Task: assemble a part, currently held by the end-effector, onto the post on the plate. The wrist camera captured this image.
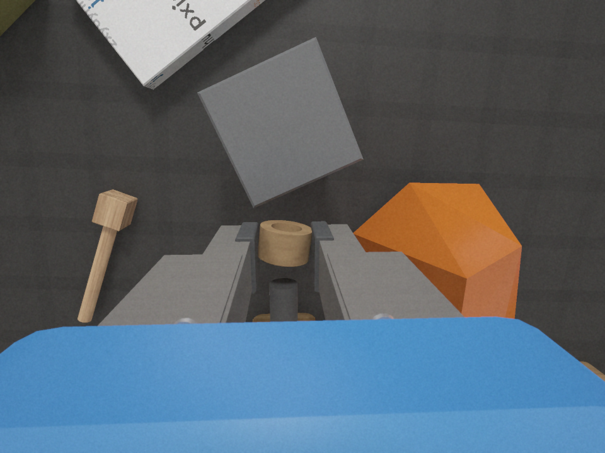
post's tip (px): (283, 283)
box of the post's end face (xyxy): [269, 278, 297, 289]
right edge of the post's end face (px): (297, 283)
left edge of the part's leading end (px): (257, 254)
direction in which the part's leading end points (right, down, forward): [-0.13, 0.96, 0.26]
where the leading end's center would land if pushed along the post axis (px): (283, 280)
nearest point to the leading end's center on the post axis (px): (283, 259)
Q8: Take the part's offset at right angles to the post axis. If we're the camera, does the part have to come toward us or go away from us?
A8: toward us
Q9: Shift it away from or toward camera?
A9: Toward
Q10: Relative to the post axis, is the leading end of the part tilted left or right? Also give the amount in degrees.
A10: left, 7°
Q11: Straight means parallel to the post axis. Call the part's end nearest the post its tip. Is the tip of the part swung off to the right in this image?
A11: No.
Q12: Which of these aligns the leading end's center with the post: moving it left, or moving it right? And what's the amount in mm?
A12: 0 mm
